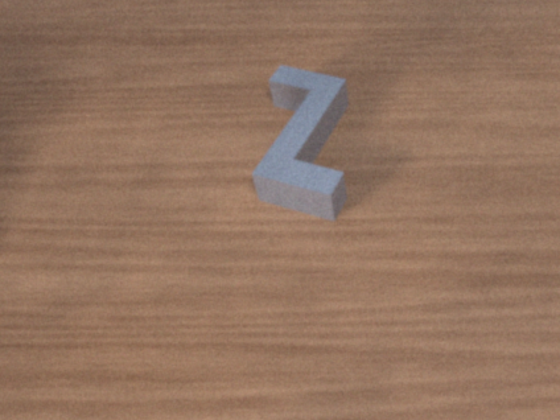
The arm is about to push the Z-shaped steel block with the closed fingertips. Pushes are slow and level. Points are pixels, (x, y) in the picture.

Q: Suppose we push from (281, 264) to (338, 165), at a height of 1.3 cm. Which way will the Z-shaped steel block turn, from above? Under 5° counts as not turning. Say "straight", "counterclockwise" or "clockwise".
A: counterclockwise
